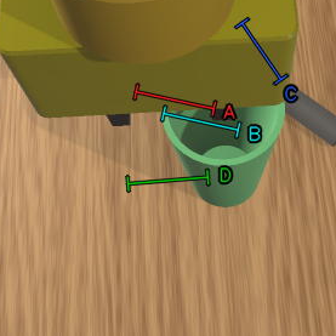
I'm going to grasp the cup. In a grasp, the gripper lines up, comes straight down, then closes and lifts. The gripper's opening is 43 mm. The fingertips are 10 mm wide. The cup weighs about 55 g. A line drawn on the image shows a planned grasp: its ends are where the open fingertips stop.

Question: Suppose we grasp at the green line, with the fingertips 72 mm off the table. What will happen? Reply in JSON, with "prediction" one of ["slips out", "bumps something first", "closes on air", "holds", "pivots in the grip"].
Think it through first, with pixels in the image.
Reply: Open fingertips: (128, 183) and (207, 177)
Way in: a finger hits the cup at (206, 163).
Answer: {"prediction": "bumps something first"}
